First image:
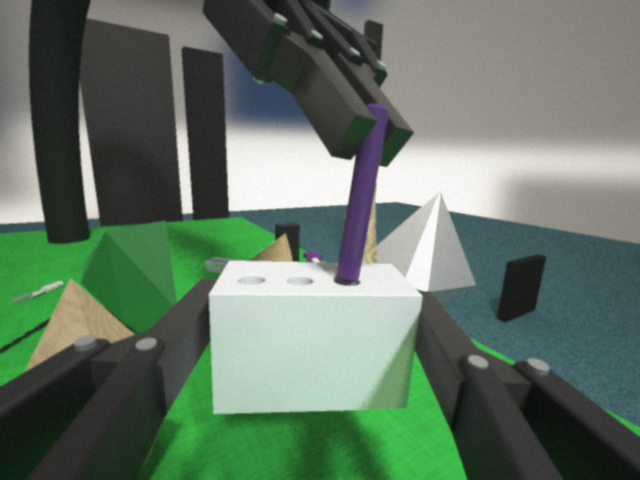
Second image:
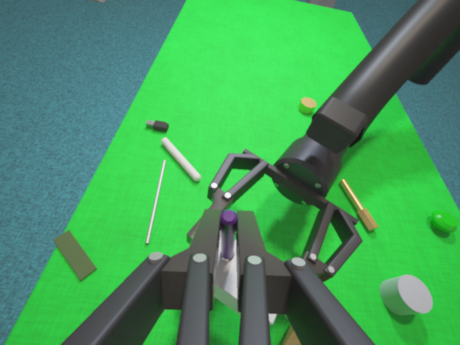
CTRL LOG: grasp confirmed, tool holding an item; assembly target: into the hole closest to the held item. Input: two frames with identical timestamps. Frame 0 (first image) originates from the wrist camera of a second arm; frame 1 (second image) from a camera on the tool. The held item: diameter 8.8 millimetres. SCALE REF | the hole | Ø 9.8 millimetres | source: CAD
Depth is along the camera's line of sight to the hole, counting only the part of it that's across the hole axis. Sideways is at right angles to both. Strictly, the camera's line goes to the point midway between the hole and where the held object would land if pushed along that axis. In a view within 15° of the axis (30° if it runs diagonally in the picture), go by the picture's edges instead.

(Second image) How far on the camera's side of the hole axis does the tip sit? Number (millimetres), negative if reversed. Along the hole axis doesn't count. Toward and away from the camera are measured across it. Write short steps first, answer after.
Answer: The second image: tip at (227,253), hole at (227,254)
The first image: tip at (347,279), hole at (346,280)
Let g be the gap along the axis, d the offset away from the second image's camera, and s the offset to the right in the second image
s ≈ 0.0 mm
In the second image it looks 0.2 mm out along the axis: 0.3 g + 0.96 d = 0.2
In the first image it looks 0.4 mm out along the axis: 0.93 g - 0.33 d - 0.13 s = 0.4
Solving: g = 0.5 mm, d = 0.1 mm
So: -0.1
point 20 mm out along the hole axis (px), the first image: (350,227)
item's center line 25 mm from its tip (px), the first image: (358,212)
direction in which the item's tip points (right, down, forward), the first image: [-0.14, 0.97, 0.20]
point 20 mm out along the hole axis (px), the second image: (230,245)
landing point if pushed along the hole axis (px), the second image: (227,254)
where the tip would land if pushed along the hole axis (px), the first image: (347,280)
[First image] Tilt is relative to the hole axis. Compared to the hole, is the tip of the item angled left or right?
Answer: Left.
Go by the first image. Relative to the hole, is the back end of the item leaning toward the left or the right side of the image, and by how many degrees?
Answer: Toward the right side, 5 degrees
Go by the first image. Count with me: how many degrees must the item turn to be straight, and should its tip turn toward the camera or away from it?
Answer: 3 degrees, away from the camera.
